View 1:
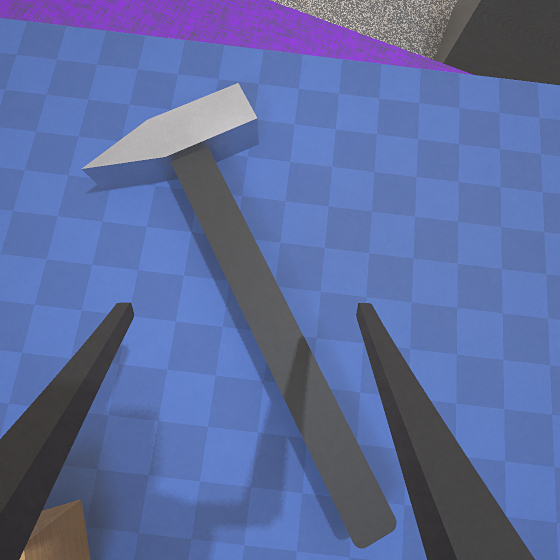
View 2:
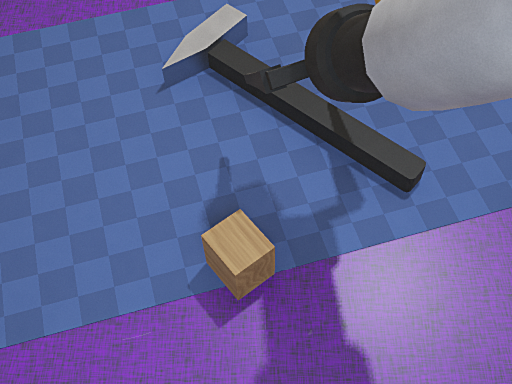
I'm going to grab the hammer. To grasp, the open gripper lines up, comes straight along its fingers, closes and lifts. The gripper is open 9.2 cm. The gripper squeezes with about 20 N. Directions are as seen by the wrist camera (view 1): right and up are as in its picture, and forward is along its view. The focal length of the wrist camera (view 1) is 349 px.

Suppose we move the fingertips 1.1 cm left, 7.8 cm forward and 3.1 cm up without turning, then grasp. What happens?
It swings in the fingers, since they grip too far from its center of mass.

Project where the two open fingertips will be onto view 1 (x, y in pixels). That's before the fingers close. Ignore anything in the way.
(167, 248) and (312, 249)

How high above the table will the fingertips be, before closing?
0.9 cm

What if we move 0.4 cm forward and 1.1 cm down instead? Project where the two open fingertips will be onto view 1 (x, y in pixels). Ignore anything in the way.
(137, 334) and (354, 334)

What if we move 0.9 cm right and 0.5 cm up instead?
(153, 296) and (377, 297)

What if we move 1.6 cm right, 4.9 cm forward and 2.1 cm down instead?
(199, 339) and (366, 339)

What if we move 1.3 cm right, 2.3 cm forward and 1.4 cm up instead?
(179, 274) and (373, 275)
